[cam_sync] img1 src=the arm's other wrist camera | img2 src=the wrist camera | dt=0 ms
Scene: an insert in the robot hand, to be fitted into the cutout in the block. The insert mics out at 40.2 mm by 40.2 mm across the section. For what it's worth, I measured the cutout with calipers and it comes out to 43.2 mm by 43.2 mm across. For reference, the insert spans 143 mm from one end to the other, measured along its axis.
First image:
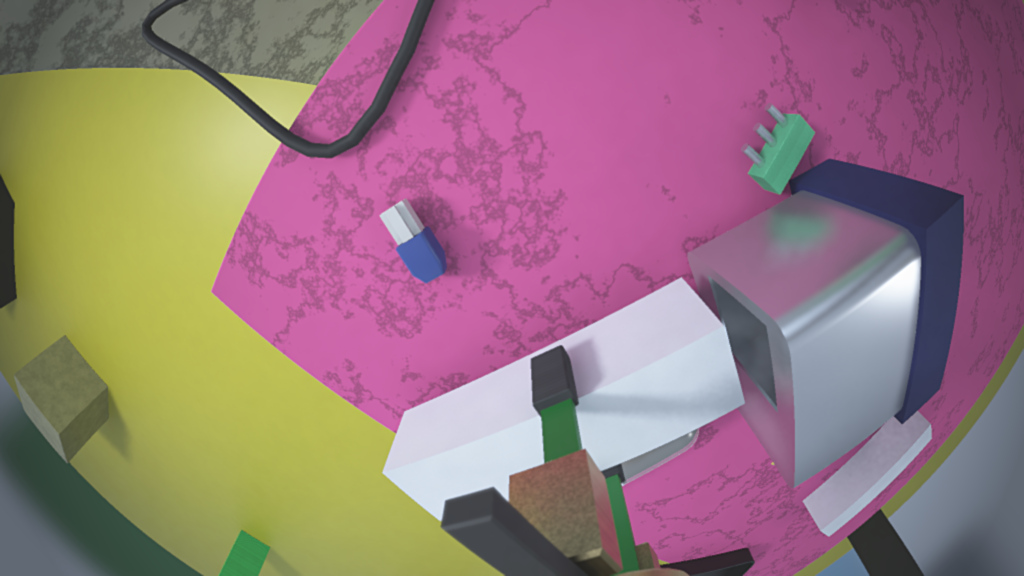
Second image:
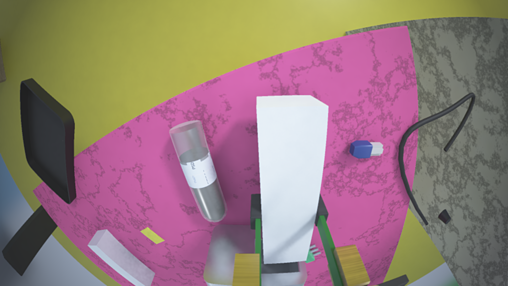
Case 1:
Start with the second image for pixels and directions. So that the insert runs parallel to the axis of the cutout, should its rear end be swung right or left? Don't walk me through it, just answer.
Right
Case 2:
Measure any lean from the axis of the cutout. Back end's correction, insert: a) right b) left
a
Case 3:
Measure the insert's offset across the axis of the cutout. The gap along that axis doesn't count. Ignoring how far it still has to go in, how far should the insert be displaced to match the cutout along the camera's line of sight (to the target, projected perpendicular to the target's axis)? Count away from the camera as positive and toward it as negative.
-4 mm
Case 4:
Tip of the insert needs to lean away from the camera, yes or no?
Yes
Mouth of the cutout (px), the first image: [744, 342]
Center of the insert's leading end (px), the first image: [714, 338]
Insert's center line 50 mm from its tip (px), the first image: [602, 395]
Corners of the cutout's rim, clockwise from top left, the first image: [709, 277], [765, 326], [776, 409], [729, 352]
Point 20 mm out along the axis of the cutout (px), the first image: [702, 365]
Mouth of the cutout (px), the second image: [276, 255]
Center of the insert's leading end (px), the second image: [283, 246]
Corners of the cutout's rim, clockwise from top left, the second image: [255, 239], [294, 238], [299, 271], [254, 273]
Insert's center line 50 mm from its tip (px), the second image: [285, 211]
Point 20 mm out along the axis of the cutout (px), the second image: [277, 244]
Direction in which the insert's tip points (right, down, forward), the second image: [0.06, 0.92, 0.38]
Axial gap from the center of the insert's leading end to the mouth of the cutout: 1.1 cm
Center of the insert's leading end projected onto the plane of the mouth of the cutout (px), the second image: [282, 252]
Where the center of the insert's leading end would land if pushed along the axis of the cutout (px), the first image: [737, 325]
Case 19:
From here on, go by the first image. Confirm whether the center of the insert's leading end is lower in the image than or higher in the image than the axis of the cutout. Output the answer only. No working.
Higher
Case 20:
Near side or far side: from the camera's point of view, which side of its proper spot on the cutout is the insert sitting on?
Near side
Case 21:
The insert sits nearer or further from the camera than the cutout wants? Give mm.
Nearer, 2 mm.
